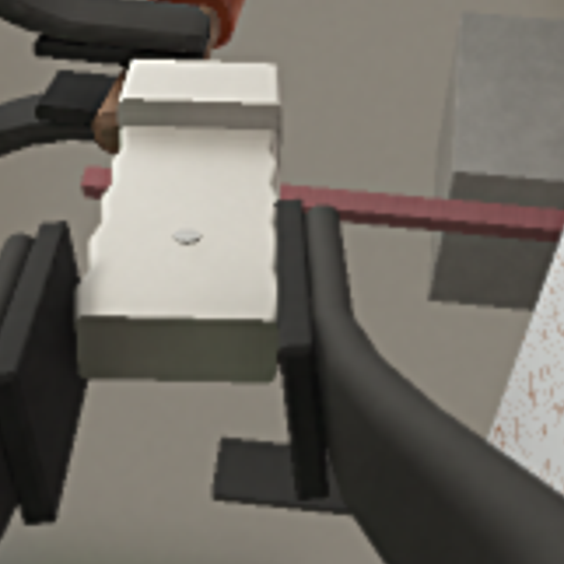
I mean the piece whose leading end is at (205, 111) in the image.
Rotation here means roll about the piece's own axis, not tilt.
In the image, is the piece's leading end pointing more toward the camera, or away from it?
Away

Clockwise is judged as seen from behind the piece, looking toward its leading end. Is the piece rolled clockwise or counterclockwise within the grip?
Clockwise

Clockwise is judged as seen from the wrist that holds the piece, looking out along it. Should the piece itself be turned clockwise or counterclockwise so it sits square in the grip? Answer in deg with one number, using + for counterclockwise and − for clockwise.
8

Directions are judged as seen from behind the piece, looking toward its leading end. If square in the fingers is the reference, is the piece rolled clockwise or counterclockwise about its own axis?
Clockwise
